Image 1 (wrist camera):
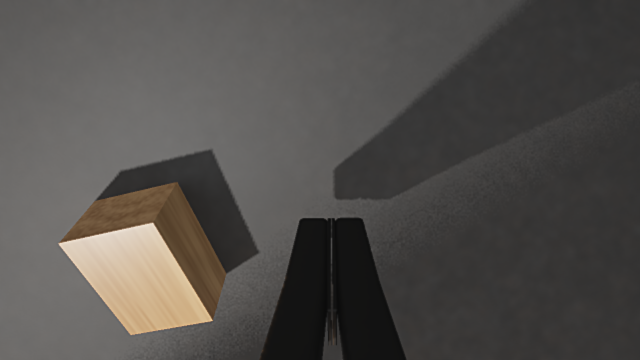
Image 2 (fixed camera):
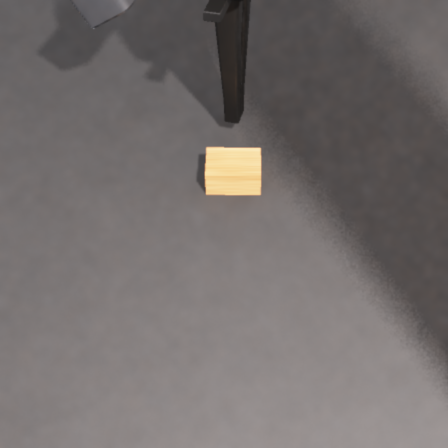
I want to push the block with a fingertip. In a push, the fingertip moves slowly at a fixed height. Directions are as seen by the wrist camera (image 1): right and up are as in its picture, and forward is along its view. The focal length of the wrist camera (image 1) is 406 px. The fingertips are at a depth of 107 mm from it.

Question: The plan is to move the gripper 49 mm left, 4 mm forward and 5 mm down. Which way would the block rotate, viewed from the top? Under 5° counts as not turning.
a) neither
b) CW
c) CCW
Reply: c

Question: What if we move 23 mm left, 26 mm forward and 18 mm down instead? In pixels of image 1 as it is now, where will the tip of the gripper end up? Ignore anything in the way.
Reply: [259, 278]

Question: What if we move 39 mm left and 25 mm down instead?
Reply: [181, 329]

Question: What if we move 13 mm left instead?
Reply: [283, 234]

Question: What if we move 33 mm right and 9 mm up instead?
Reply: [456, 198]
